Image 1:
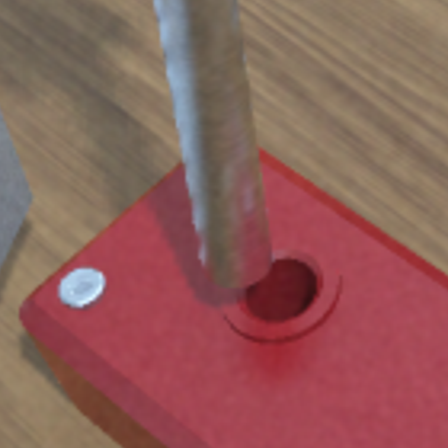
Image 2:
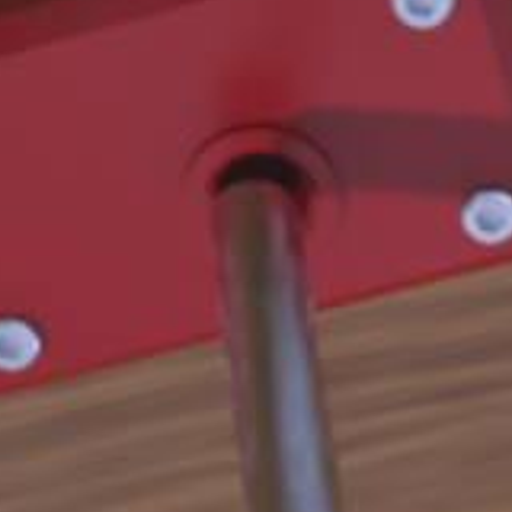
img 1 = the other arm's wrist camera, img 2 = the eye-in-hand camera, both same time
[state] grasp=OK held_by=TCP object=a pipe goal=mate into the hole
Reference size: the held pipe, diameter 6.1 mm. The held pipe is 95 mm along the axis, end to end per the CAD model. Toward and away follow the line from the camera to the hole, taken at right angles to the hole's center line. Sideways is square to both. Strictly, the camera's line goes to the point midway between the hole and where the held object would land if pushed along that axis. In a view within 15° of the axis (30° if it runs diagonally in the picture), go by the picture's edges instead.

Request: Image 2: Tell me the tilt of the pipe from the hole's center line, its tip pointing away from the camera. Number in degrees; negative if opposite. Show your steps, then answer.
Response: Tip at (254, 217)
20 mm back along its center line: (282, 418)
If it were straight, that would be at (249, 376)
The difference has a component of 43.8 px away from the camera
At about 13.62 px/mm, that's 43.8 / 13.62 = 3.2 mm
Its back end leans asin(3.2 / 20) = 9° that way, so its tip points towards the camera
Answer: -9

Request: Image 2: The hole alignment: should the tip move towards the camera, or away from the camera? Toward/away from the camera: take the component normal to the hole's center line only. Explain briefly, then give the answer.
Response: Image 2: tip at (254, 217), hole at (262, 201)
Image 1: tip at (238, 261), hole at (279, 285)
Let g be the gap along the axis, d the offset away from image 2's camera, and s the offset to the right in image 2
s ≈ -0.5 mm
In image 2 it looks 1.1 mm out along the axis: 0.48 g + 0.88 d = 1.1
In image 1 it looks -2.6 mm across the axis (right is positive): 0.99 d - 0.12 s = -2.6
Solving: g = 7.2 mm, d = -2.7 mm
Answer: away
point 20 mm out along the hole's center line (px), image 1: (231, 158)
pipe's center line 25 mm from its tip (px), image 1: (203, 43)
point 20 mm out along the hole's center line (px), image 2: (258, 352)
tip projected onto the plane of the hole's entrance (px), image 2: (255, 166)
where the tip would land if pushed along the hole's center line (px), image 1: (255, 304)

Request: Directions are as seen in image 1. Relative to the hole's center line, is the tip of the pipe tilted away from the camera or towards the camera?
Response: towards
